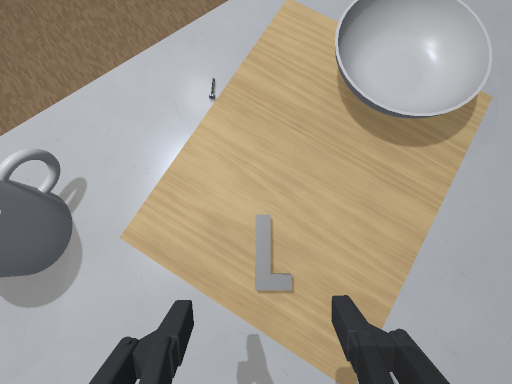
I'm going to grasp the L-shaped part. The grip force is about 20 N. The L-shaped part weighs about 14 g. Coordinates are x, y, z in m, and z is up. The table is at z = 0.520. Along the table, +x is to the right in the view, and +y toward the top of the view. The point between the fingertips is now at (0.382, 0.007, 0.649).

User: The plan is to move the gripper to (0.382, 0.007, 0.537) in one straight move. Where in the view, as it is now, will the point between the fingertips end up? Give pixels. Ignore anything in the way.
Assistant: (261, 287)

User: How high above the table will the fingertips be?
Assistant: 0.017 m

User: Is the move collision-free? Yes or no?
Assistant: Yes
